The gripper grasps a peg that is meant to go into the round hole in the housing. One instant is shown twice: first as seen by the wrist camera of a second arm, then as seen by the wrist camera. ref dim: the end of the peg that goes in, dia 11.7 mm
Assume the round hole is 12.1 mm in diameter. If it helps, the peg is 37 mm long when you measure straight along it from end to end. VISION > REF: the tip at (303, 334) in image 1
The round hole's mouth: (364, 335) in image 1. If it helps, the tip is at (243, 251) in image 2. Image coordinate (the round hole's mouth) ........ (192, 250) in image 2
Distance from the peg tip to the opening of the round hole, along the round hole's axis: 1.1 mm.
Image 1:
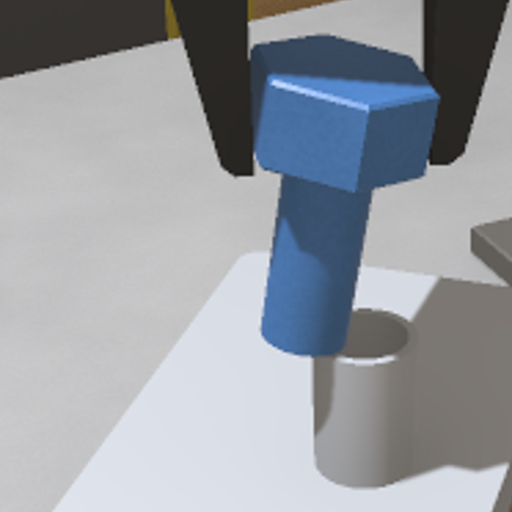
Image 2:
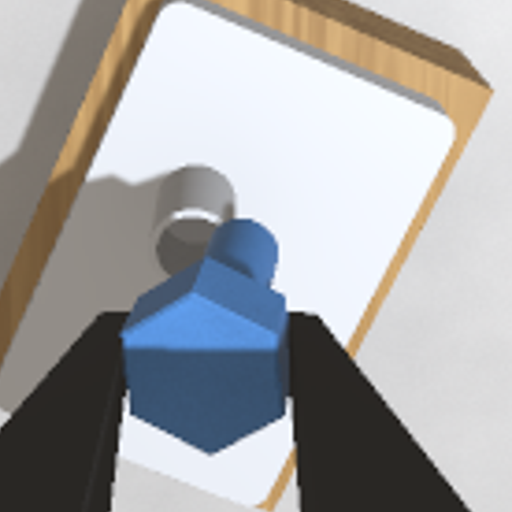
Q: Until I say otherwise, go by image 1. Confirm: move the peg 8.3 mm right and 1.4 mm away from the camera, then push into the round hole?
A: Not yet. Tilt the peg's back end 9° left and 2° toward the camera, pivoting on its tip. Then make that move, and push it straight in.
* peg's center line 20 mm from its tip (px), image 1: (325, 198)
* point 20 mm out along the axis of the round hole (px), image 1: (364, 201)
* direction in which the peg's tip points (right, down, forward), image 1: [-0.18, 0.81, 0.56]
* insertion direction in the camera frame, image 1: [-0.02, 0.79, 0.61]
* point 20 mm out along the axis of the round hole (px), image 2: (188, 309)
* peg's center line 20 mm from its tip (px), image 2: (223, 311)
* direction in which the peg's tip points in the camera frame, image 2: [0.17, -0.24, 0.95]
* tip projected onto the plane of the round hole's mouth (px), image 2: (243, 248)
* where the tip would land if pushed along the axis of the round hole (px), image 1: (303, 341)
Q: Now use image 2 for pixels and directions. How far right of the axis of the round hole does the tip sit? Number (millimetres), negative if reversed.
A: 8.3
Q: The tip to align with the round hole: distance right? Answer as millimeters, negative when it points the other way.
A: -8.3
